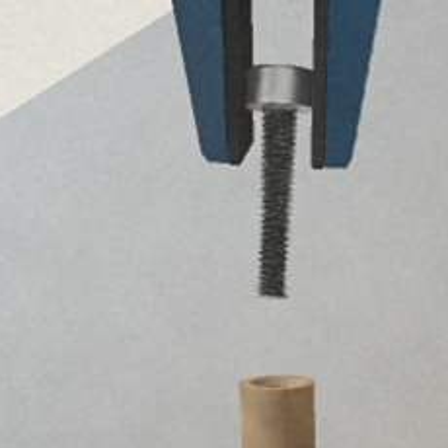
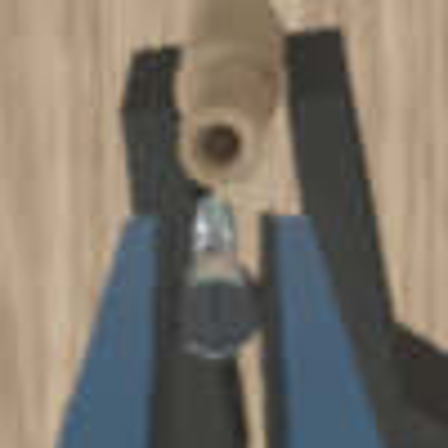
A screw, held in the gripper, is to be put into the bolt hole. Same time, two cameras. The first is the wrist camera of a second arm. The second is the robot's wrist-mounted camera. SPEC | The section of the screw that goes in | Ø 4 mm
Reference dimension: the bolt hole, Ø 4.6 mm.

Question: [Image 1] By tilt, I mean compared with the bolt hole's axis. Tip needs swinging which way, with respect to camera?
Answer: Away from the camera.
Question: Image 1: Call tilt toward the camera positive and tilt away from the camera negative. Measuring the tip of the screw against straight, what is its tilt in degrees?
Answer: +5°
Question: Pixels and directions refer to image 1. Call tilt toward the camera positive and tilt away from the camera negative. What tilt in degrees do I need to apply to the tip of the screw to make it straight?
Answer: -5°
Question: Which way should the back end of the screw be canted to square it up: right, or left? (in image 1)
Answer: It should be canted left.
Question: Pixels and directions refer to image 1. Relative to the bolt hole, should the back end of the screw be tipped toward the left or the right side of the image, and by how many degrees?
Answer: Toward the left side, 4 degrees
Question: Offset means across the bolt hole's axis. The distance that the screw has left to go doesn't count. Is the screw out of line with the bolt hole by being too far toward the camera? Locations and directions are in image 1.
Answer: Yes
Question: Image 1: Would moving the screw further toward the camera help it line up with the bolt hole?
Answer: No
